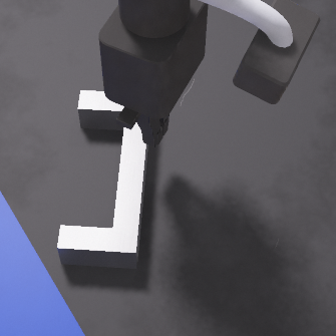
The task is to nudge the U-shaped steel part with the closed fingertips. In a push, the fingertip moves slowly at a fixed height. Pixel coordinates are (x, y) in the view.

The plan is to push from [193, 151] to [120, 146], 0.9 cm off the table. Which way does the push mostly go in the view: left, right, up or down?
left

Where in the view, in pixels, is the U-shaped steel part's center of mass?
[119, 176]

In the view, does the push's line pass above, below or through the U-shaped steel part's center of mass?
Above it

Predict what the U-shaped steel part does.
It slides, and turns counterclockwise by about 20° (seen from above).
